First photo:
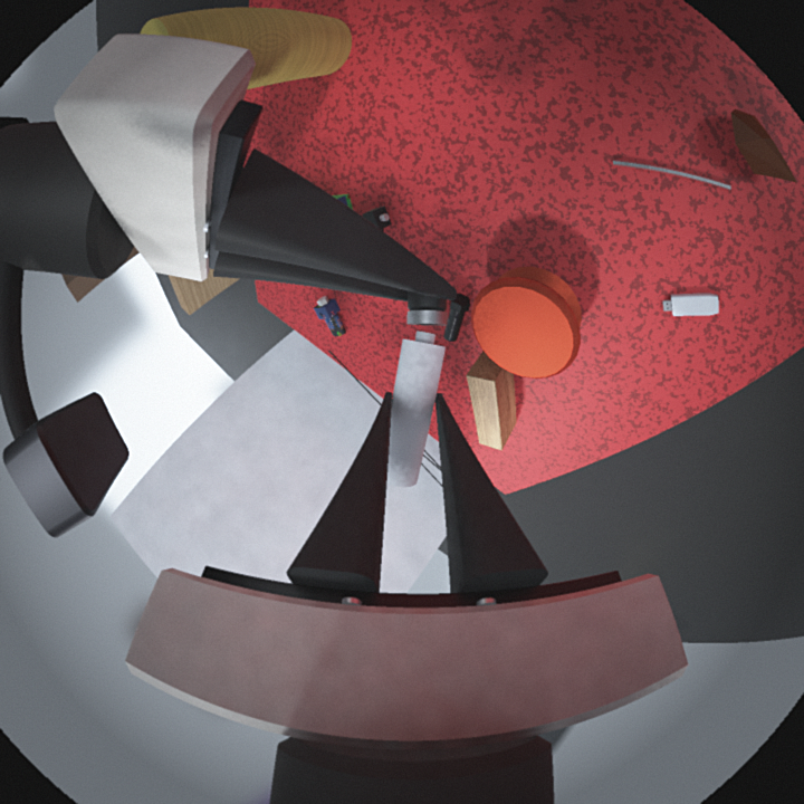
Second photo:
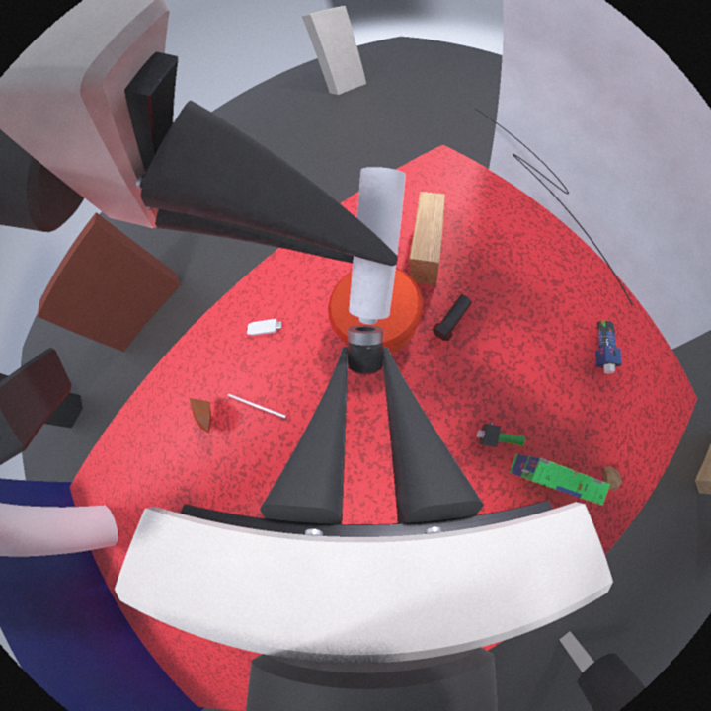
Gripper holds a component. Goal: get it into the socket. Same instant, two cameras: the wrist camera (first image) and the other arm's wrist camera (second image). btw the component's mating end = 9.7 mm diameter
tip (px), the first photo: [426, 332]
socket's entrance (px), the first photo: [427, 324]
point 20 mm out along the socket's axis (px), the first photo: [426, 364]
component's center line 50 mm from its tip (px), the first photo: [408, 427]
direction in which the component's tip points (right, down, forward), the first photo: [0.17, -0.96, -0.22]
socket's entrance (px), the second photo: [365, 328]
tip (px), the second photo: [368, 321]
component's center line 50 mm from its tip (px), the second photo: [377, 229]
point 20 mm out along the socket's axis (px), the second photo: [365, 292]
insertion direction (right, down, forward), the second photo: [0.01, 0.94, 0.35]
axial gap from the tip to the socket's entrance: 4.2 mm
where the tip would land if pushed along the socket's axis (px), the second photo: [368, 328]
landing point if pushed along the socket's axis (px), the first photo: [426, 324]
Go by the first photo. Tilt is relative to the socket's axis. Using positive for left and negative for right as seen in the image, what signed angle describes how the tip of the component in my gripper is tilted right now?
-9°
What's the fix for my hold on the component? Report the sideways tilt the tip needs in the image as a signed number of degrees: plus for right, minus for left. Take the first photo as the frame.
-9°
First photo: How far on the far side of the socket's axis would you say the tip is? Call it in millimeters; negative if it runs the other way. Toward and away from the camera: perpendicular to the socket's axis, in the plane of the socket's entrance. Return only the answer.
1.4
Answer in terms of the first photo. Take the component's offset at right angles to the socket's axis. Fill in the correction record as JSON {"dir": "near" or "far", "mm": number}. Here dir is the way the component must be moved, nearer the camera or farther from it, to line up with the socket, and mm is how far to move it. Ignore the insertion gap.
{"dir": "near", "mm": 1.4}
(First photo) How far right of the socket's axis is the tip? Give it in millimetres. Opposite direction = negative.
-0.4
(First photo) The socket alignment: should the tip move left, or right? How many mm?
right, 0.4 mm
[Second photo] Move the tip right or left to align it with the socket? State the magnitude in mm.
left, 1.4 mm
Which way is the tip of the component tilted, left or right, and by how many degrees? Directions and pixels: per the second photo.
Left, 6 degrees
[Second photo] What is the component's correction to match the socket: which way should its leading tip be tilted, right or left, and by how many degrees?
Right, 6 degrees
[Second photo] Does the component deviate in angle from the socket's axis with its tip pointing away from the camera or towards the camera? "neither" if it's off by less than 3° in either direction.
away
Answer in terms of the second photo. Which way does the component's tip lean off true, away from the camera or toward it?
Away
